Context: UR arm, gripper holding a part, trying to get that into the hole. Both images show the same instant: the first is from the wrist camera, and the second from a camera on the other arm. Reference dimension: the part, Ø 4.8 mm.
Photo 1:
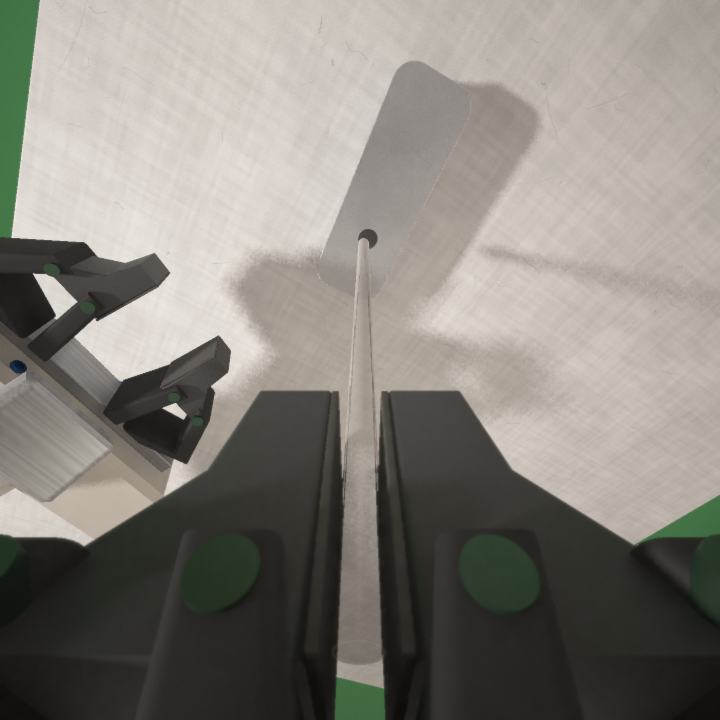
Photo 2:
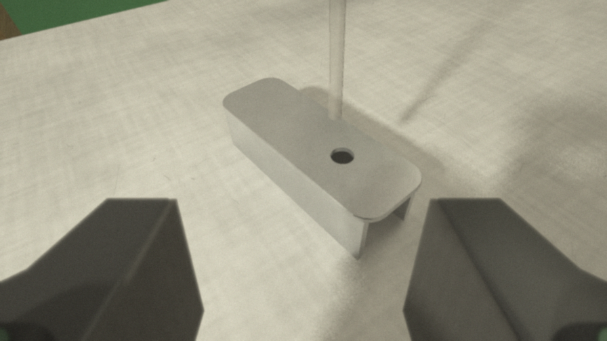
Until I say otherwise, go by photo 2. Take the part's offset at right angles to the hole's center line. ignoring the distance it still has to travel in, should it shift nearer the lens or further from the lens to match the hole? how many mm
further from the lens, 1 mm
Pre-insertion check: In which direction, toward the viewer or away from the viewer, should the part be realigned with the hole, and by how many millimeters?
Away from the viewer, 1 mm
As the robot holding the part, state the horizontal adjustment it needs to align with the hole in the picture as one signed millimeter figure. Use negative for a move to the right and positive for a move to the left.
-4 mm
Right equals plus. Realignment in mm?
4 mm
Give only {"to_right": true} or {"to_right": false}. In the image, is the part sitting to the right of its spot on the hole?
{"to_right": false}
